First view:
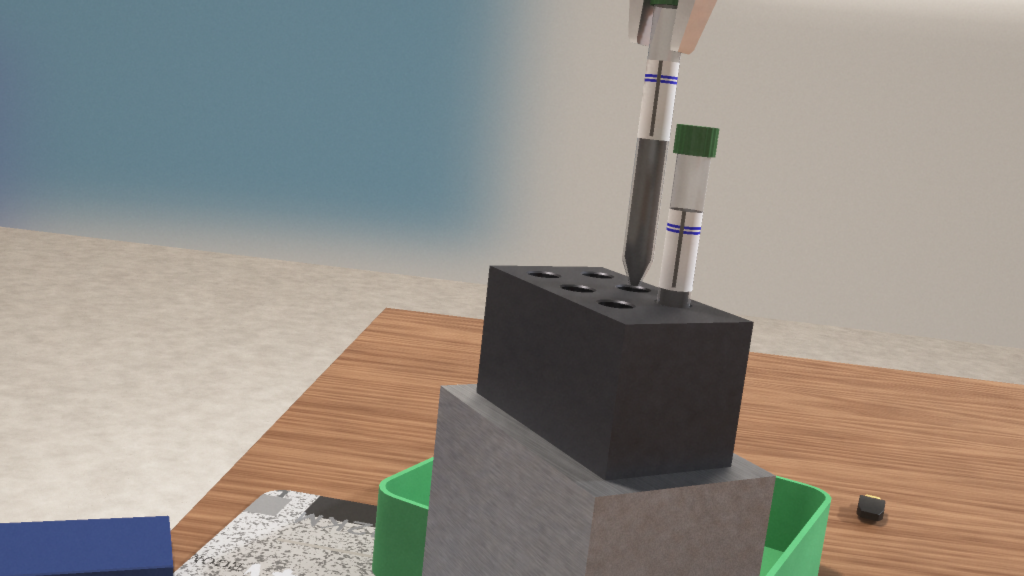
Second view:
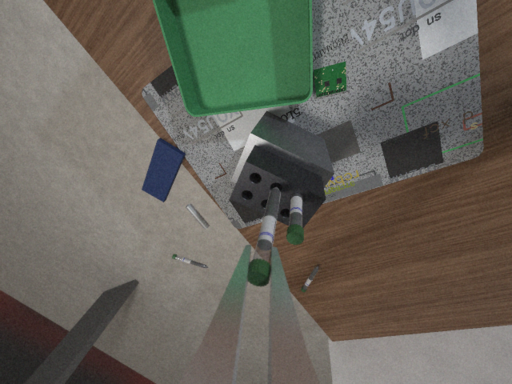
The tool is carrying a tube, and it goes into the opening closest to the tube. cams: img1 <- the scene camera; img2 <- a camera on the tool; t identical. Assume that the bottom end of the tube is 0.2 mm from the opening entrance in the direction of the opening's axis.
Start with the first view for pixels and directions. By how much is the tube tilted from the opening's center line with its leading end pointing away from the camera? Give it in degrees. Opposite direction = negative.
0
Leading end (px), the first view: [633, 288]
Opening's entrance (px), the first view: [633, 288]
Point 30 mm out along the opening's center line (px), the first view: [646, 186]
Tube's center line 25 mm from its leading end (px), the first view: [644, 203]
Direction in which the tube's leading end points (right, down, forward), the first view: [-0.10, 0.98, 0.19]
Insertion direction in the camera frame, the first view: [-0.11, 0.98, 0.19]
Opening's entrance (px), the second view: [276, 188]
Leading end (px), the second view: [276, 188]
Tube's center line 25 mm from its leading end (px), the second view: [272, 205]
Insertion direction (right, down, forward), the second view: [0.19, -0.52, 0.83]
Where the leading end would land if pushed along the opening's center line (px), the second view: [276, 188]
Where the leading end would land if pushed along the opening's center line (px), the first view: [633, 288]
